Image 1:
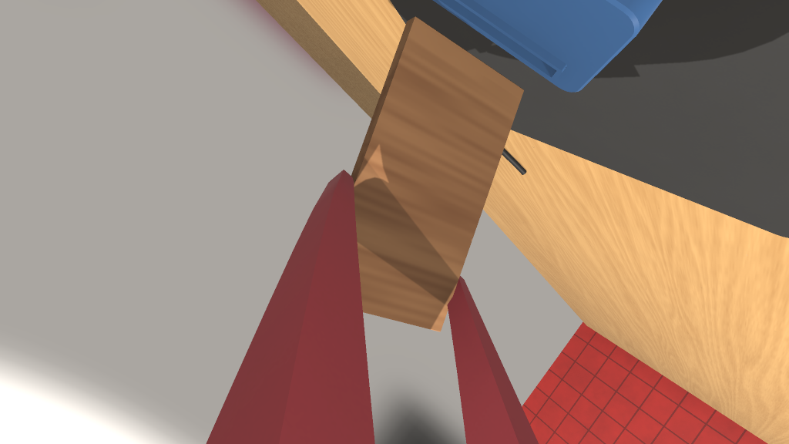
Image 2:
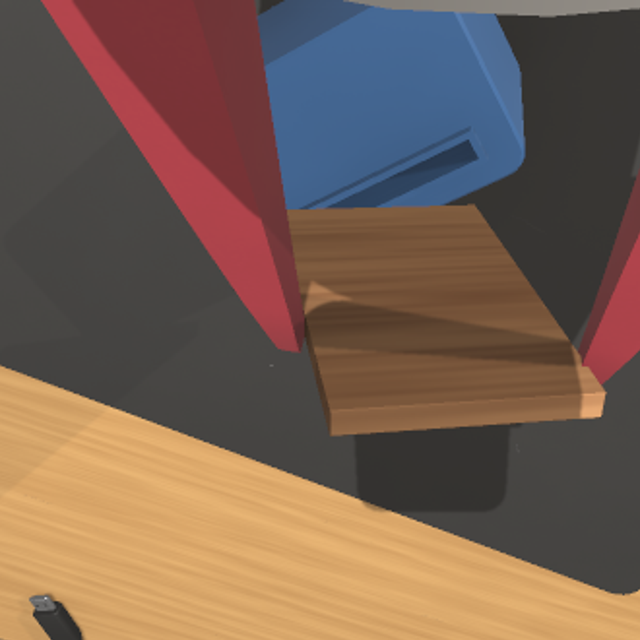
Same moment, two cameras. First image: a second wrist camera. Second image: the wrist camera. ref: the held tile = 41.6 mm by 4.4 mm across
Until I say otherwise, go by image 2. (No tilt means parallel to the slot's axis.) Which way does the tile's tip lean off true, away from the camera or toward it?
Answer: Away

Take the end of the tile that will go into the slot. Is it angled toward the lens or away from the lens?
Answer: Away from the lens

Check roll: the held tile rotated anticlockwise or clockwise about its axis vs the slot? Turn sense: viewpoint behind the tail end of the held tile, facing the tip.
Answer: Clockwise

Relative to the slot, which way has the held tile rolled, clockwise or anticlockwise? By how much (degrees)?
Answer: 32° clockwise

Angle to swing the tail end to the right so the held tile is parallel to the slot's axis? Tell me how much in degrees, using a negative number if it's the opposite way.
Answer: -13

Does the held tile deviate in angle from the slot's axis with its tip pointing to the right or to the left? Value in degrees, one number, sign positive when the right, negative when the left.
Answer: -13
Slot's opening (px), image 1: (493, 32)
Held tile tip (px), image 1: (469, 57)
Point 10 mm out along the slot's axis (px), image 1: (472, 60)
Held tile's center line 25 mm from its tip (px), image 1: (440, 138)
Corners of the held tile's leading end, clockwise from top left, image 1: (407, 20), (415, 15), (524, 89), (514, 91)
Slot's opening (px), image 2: (386, 190)
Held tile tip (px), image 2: (377, 217)
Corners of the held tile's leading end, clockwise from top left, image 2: (277, 209), (474, 204), (472, 224), (278, 230)
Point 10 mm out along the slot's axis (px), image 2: (382, 214)
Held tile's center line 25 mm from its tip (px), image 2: (400, 266)
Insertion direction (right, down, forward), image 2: [0.06, -0.69, 0.72]
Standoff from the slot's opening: 9.9 mm
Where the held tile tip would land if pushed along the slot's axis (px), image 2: (381, 193)
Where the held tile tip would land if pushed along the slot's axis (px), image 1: (489, 30)

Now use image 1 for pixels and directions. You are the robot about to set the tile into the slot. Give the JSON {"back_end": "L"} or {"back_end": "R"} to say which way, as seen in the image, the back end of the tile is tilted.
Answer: {"back_end": "R"}

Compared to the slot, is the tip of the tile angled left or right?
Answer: Left.

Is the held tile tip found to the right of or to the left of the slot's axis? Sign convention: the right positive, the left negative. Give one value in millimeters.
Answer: -1.3

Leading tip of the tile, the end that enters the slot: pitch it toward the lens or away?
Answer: Toward the lens
